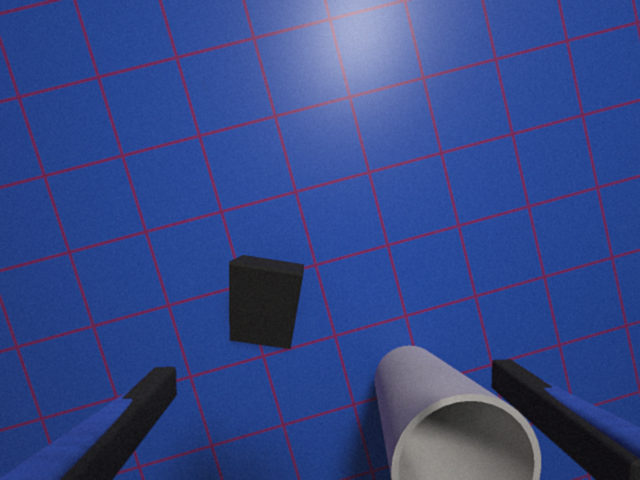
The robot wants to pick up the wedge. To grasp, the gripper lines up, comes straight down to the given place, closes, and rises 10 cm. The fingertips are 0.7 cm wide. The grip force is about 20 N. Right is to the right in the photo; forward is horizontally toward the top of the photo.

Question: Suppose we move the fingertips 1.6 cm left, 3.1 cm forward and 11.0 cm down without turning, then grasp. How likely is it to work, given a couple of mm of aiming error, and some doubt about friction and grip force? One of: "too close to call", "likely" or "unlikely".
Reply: unlikely

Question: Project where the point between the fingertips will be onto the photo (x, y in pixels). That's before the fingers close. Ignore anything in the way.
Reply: [298, 253]

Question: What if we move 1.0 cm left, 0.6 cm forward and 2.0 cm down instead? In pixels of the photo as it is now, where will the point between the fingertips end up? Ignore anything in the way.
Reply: [305, 337]

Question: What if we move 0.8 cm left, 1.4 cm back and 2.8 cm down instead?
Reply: [311, 375]
